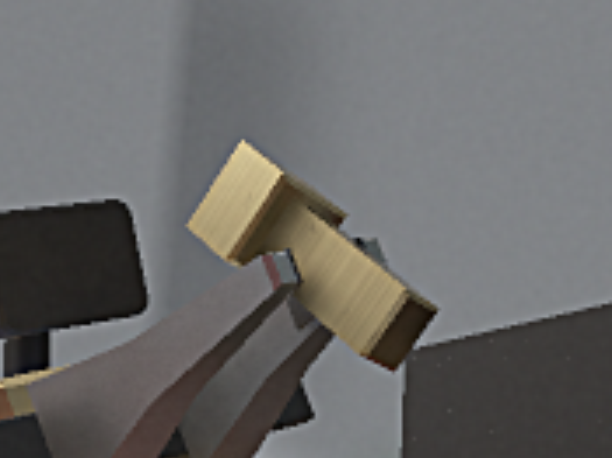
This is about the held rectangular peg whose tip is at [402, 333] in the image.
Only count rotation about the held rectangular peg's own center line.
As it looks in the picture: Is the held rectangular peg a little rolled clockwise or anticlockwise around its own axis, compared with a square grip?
Clockwise
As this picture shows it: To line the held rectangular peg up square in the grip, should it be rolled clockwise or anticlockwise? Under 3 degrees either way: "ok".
Anticlockwise
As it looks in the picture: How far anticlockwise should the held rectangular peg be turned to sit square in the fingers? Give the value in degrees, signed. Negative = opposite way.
31
